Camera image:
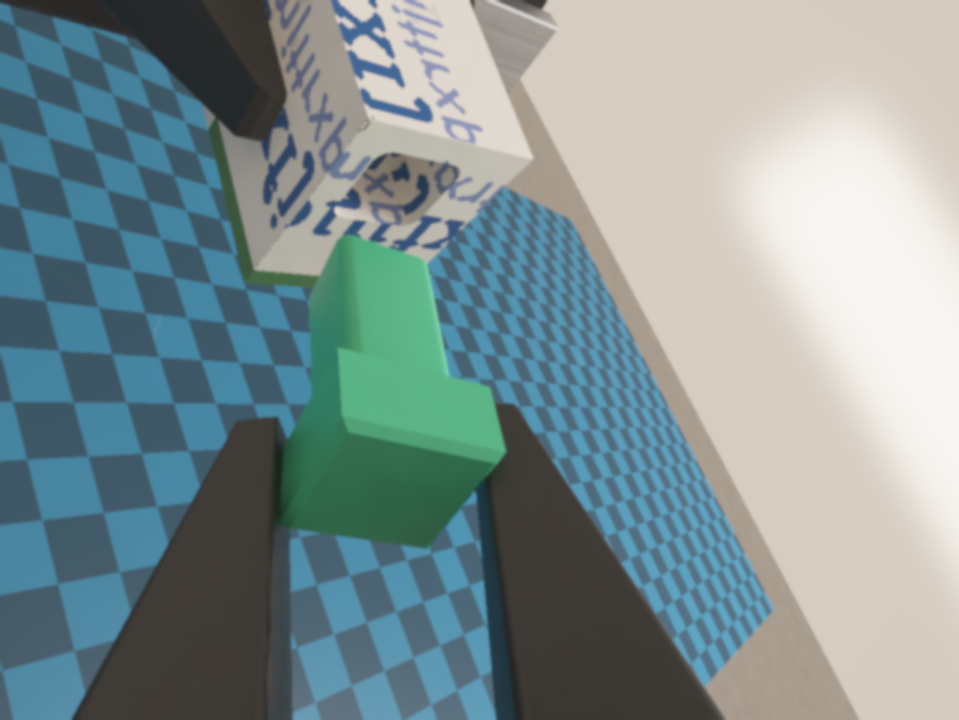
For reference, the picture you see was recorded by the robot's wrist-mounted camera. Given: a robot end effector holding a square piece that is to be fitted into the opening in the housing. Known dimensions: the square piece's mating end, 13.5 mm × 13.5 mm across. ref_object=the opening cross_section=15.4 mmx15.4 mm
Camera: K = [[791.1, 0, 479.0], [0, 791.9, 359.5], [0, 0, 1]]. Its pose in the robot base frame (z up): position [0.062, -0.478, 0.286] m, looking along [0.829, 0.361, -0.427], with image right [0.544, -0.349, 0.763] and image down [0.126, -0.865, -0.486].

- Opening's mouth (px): (398, 191)
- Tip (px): (367, 283)
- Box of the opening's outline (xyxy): [328, 149, 467, 227]
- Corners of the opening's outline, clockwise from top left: (381, 149), (467, 168), (412, 227), (328, 215)
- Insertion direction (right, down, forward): [-0.30, -0.89, 0.35]
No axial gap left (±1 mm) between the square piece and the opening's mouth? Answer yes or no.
No
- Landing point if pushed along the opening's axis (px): (345, 207)
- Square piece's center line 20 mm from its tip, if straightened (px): (406, 411)
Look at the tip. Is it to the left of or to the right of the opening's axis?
Left
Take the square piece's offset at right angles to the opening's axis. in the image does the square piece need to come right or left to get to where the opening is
right
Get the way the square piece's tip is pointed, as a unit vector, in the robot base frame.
[0.40, 0.91, -0.09]
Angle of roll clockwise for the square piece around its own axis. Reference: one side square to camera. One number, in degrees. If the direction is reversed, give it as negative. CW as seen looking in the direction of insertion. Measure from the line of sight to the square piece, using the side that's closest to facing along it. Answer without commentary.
28
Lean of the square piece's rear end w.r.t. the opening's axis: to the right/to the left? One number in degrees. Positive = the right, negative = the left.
-5
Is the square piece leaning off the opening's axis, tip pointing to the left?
No
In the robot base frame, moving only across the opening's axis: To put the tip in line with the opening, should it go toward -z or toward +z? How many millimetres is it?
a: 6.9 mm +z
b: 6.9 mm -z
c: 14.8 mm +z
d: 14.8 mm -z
a
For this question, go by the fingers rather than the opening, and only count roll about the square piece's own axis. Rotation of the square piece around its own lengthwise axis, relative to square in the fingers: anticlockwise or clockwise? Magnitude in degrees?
26° clockwise
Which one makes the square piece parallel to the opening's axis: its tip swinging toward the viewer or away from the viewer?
Toward
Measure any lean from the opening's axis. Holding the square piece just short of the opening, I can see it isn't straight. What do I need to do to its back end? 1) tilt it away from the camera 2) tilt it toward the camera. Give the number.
1
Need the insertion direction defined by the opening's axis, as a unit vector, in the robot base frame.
[0.01, 1.00, 0.05]
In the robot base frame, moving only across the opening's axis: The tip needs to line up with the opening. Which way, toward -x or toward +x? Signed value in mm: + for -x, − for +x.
-4.2
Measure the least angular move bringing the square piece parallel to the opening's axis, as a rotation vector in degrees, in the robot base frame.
[8, -1, 23]
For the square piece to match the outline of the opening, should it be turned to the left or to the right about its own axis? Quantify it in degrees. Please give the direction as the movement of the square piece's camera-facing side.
4° right
